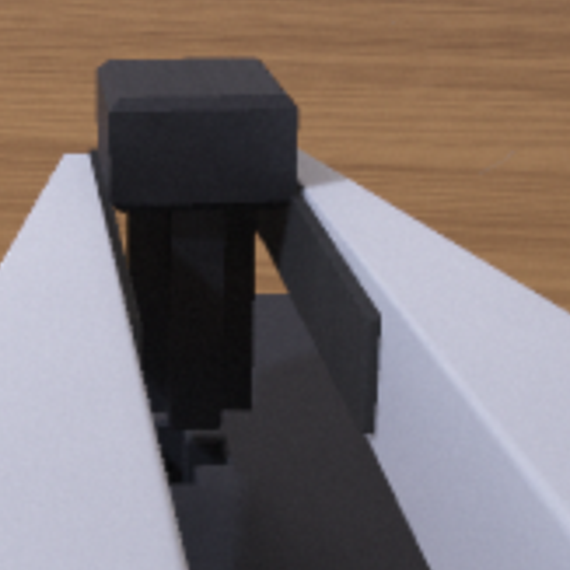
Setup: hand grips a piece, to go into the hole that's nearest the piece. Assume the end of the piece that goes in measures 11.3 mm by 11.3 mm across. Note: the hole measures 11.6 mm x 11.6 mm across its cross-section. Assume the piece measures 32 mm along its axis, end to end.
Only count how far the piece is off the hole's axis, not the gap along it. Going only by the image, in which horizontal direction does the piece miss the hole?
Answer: Rightward

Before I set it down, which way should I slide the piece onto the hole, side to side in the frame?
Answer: Left

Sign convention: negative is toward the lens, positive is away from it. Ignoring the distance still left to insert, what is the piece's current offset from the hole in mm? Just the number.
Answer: -2.2

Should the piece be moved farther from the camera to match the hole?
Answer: Yes

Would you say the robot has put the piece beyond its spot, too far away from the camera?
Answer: No
